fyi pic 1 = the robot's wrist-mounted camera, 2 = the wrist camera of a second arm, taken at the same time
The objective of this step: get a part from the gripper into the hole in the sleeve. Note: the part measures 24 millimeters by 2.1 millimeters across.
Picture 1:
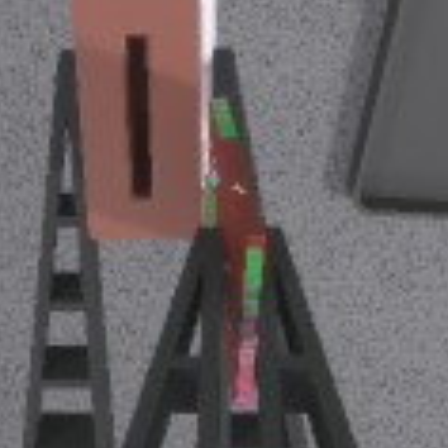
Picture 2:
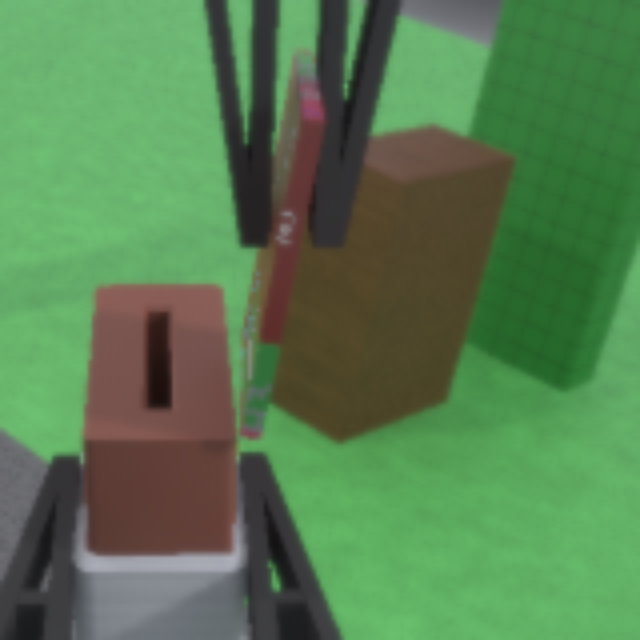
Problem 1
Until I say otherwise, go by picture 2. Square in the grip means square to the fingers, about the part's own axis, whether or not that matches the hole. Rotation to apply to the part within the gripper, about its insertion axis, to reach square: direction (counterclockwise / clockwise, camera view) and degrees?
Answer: counterclockwise, 3°
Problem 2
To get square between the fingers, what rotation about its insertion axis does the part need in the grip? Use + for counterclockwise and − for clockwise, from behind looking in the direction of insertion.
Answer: 3°
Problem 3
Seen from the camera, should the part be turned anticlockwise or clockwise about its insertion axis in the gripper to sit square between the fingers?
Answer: Anticlockwise
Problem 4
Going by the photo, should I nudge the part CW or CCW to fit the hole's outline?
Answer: Nudge it 3° CCW.
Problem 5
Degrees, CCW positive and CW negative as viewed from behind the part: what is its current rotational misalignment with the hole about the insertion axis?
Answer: -3°
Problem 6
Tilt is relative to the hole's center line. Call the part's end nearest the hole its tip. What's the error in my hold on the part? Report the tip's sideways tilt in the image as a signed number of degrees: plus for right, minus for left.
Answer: -8°
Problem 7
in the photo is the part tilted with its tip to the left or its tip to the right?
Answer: left
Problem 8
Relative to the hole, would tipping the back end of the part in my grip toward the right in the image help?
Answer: No
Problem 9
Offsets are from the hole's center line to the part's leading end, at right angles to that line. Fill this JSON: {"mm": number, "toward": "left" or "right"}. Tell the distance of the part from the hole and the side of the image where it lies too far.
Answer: {"mm": 10, "toward": "right"}
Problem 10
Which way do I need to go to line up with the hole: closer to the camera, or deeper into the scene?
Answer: Deeper into the scene.
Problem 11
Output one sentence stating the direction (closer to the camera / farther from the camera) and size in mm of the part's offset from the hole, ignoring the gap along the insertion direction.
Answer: The part is 8 mm closer to the camera.
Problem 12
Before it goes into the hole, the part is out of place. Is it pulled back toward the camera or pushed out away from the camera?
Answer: Pulled back
